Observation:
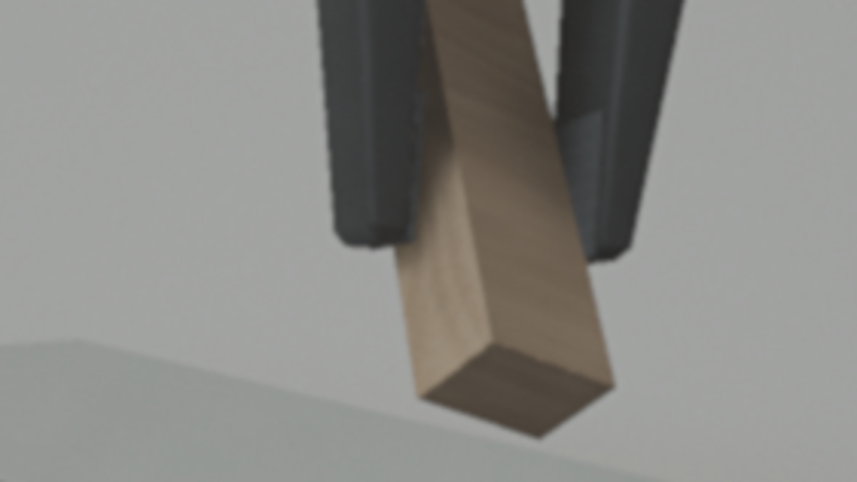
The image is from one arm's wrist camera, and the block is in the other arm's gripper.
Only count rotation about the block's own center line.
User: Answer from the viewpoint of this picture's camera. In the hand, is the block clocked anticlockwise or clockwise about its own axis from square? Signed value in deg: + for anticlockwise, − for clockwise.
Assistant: -22
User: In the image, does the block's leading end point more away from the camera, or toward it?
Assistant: Toward
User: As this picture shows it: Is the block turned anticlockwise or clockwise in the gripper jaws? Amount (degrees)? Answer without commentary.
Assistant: Clockwise, 22°
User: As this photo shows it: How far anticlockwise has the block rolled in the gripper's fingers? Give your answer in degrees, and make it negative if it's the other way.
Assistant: -22
